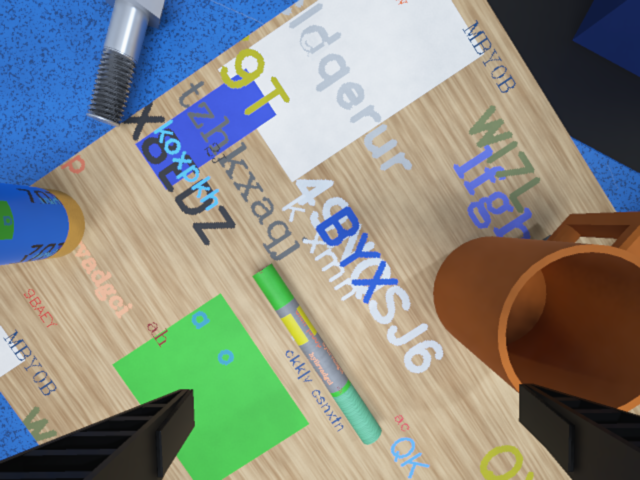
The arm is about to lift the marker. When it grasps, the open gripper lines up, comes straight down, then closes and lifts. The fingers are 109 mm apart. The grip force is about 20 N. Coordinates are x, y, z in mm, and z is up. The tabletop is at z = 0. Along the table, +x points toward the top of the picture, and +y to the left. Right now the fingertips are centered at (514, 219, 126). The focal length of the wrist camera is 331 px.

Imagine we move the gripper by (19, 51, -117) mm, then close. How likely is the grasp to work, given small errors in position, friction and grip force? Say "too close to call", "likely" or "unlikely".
too close to call
